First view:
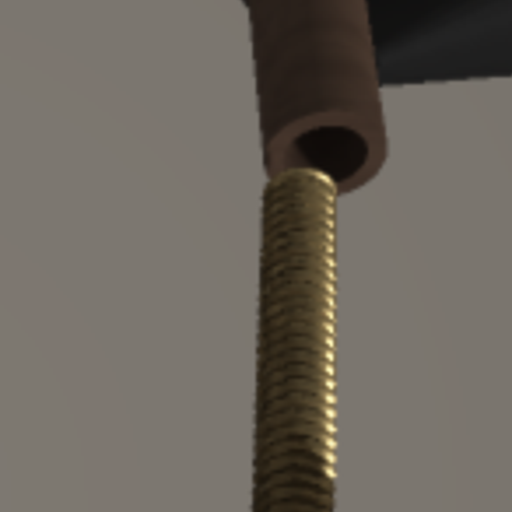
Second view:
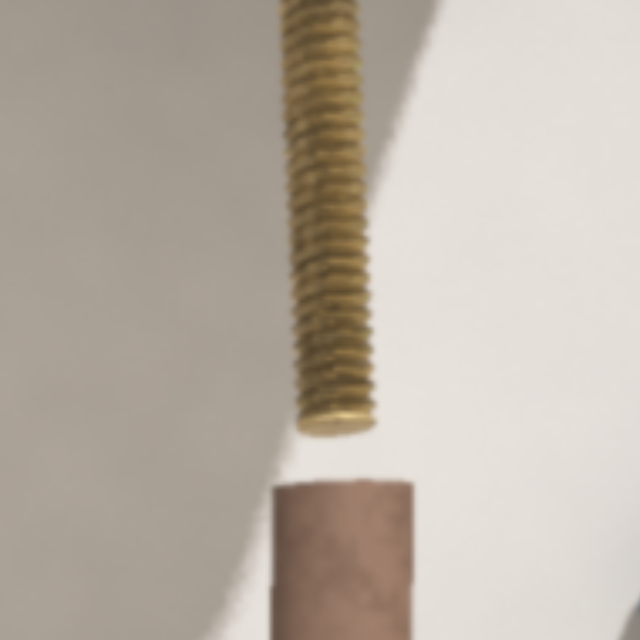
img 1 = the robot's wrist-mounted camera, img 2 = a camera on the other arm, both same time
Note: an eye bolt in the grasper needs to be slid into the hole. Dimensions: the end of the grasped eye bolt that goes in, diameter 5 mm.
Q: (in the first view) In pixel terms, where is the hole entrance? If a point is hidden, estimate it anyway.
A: (325, 156)
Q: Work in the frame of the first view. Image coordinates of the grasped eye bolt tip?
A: (299, 190)
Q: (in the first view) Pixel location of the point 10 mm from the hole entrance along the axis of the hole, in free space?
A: (338, 263)
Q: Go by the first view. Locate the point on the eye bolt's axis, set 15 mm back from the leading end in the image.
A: (296, 364)
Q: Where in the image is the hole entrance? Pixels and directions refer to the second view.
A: (342, 486)
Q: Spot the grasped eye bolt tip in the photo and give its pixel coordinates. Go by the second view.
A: (336, 429)
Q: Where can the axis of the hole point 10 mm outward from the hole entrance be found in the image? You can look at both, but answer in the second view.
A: (344, 317)
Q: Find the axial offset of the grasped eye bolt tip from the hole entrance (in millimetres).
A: 4
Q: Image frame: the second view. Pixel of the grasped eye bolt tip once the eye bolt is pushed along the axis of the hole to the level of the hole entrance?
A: (335, 489)
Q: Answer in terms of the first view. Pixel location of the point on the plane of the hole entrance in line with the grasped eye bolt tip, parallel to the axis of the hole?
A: (295, 152)
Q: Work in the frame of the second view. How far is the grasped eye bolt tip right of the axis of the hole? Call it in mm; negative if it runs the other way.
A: 0
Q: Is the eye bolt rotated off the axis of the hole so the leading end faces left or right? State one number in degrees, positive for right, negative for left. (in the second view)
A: 3
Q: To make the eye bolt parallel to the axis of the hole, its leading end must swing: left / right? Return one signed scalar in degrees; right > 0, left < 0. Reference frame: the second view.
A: -3
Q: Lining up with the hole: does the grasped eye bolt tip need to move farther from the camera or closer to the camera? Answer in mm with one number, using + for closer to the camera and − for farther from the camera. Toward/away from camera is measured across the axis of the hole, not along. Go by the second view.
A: 2
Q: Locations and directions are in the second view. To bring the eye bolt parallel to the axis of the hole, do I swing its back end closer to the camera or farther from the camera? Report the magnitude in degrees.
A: 4° closer
